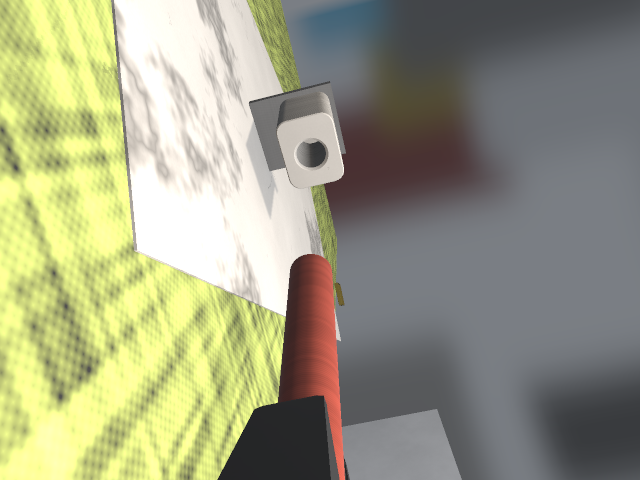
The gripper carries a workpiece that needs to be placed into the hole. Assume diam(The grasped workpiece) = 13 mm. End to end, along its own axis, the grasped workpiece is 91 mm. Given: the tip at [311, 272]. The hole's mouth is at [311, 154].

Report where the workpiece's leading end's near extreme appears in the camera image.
[310, 253]
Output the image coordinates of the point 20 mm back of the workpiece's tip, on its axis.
[310, 309]
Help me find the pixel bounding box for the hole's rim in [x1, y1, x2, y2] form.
[296, 140, 325, 168]
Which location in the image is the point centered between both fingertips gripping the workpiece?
[302, 434]
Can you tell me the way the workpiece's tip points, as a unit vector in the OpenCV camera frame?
[-0.01, -0.44, 0.90]
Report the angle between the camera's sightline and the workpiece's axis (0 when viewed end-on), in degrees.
30
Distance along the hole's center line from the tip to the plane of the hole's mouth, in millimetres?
89.1 mm
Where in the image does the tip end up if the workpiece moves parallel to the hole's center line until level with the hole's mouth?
[308, 167]
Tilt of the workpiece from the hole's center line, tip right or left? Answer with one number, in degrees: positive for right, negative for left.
+1
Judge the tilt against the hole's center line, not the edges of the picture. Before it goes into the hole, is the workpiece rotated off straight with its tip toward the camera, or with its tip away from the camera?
It's rotated with its tip away from the camera.
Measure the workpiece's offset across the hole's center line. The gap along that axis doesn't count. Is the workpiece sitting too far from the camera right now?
Yes
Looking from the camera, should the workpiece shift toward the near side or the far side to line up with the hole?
Near side
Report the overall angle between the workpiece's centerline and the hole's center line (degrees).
3
